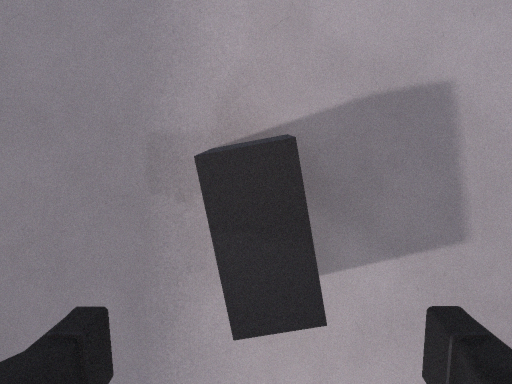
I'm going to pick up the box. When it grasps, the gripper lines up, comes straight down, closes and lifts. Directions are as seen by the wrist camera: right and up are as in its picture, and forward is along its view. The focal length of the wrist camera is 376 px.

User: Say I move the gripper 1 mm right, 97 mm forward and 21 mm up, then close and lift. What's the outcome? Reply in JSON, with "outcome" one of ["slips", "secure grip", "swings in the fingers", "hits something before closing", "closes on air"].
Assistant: {"outcome": "secure grip"}

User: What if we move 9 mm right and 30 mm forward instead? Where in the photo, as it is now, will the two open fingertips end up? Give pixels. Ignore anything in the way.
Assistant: (161, 312) and (412, 312)

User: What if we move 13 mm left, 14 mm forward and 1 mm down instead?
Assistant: (89, 328) and (368, 328)

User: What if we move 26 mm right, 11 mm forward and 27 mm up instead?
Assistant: (197, 251) and (483, 250)

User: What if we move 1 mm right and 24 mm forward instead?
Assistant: (136, 317) and (396, 317)
